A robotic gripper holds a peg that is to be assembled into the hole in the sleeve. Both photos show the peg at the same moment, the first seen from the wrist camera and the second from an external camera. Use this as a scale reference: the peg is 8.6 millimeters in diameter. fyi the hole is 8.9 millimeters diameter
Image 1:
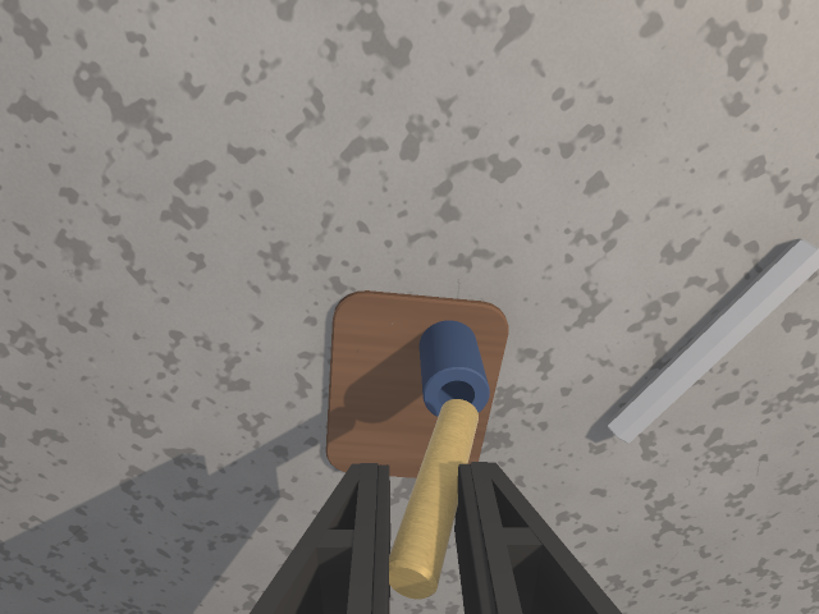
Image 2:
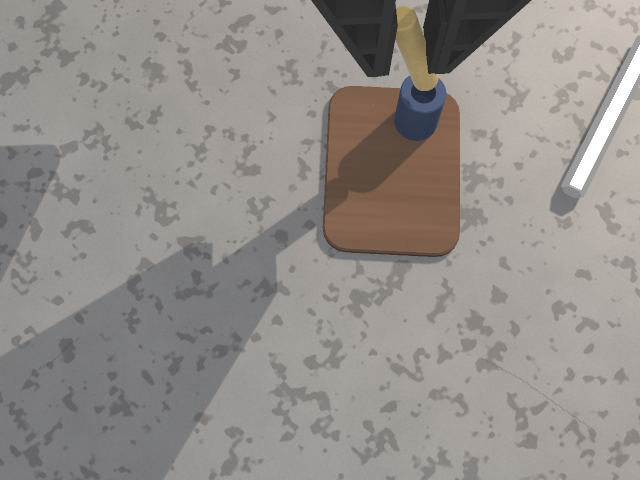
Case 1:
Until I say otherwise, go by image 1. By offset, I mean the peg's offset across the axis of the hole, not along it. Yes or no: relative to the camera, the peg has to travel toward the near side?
No
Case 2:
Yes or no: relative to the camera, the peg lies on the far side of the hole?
No
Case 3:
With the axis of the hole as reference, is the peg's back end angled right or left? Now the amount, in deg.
left, 17°
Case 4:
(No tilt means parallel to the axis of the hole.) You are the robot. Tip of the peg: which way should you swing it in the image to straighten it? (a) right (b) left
b
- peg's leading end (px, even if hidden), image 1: [460, 412]
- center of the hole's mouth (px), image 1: [456, 395]
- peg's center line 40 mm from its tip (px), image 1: [413, 569]
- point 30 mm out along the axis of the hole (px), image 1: [473, 494]
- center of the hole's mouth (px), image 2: [423, 91]
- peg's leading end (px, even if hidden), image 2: [426, 80]
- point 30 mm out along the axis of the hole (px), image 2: [435, 47]
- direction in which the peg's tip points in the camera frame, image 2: [0.27, 0.29, 0.92]
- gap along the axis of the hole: 7.1 mm
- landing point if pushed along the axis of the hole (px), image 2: [423, 90]
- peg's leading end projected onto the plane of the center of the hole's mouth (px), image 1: [456, 393]
